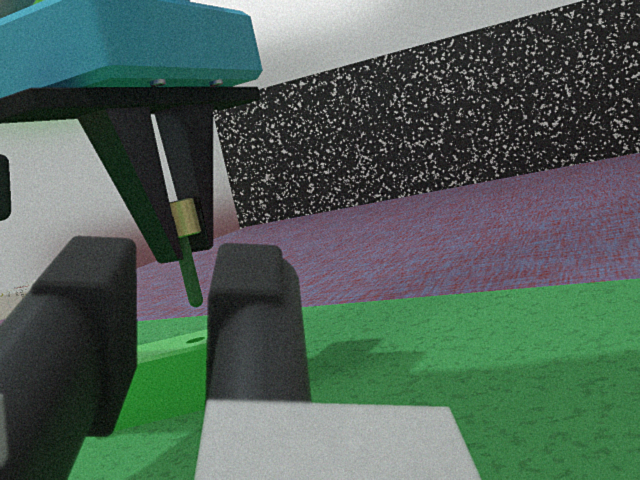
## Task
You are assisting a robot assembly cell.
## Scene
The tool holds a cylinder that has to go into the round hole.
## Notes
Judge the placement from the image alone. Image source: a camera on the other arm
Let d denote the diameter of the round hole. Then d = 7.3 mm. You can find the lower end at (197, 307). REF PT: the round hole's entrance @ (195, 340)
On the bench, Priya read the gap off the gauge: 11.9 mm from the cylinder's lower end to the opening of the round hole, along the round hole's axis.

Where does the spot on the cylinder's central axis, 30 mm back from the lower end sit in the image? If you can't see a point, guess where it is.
(177, 227)

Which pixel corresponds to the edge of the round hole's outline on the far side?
(194, 338)

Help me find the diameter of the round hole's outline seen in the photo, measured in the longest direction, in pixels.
20 px

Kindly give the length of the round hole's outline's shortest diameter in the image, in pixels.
4 px

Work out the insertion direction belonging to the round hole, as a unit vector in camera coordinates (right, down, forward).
[0.22, 0.97, 0.12]

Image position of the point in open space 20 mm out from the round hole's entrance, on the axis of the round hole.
(182, 288)

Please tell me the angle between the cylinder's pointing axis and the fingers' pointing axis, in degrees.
3°

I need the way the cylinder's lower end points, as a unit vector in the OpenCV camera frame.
[0.23, 0.97, 0.07]

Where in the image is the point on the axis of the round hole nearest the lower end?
(187, 309)

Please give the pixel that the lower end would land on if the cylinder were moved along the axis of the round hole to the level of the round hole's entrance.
(205, 337)

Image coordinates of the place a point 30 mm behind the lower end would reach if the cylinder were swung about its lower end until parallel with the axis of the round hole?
(178, 228)

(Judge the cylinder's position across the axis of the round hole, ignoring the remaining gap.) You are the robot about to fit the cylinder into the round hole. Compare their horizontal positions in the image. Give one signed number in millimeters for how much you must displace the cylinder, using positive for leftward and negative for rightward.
+4 mm

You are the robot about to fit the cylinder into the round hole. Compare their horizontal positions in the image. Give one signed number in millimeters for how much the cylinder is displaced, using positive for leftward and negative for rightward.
-4 mm

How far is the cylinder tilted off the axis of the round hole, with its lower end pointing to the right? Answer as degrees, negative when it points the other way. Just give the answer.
0
